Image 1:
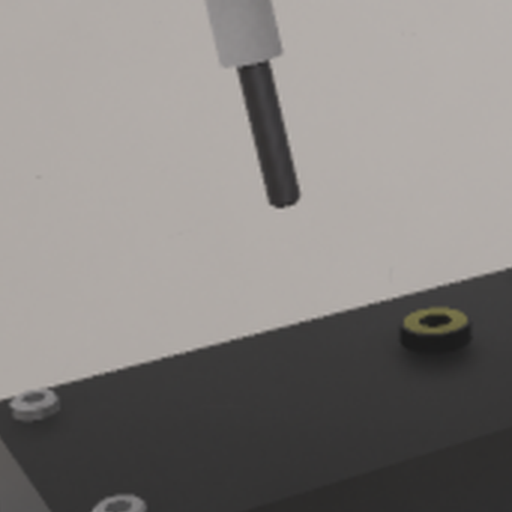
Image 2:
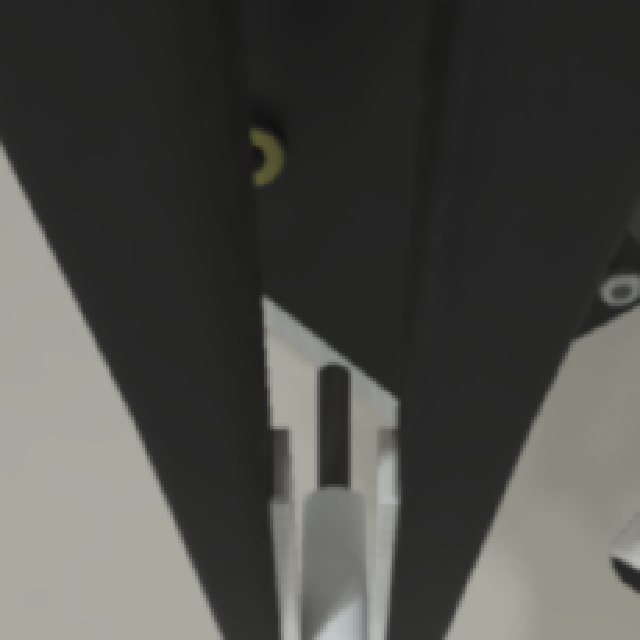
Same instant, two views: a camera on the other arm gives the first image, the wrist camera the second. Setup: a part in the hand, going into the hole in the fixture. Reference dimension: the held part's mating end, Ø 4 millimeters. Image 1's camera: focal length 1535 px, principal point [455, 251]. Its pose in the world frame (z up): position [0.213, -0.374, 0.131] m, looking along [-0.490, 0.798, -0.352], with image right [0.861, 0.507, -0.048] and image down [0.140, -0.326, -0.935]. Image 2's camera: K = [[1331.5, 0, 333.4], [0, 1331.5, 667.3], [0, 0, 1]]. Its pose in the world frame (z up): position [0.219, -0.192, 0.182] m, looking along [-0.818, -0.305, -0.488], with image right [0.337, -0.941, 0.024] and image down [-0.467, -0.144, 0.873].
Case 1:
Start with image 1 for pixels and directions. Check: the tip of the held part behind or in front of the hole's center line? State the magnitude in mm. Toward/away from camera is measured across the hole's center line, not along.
5.1 mm in front
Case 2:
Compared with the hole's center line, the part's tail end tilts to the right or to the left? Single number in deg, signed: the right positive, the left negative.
-8
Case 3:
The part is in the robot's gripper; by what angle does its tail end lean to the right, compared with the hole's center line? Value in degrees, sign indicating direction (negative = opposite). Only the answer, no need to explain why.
-8
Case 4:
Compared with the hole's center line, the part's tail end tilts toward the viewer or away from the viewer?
away
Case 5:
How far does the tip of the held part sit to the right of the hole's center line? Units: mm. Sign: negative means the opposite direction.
-17.3
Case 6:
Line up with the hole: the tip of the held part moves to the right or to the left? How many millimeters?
17.3 mm right
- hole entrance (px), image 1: [435, 320]
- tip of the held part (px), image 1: [286, 204]
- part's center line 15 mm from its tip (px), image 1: [257, 84]
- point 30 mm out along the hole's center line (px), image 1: [422, 94]
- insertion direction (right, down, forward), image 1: [0.05, 0.93, 0.35]
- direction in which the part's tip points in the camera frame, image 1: [0.19, 0.94, 0.30]
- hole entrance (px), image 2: [248, 158]
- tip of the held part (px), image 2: [333, 369]
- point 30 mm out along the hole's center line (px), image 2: [246, 352]
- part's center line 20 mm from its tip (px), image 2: [333, 518]
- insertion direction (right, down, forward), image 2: [-0.02, -0.87, 0.49]
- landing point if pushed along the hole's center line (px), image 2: [330, 256]
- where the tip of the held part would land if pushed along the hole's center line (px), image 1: [299, 347]
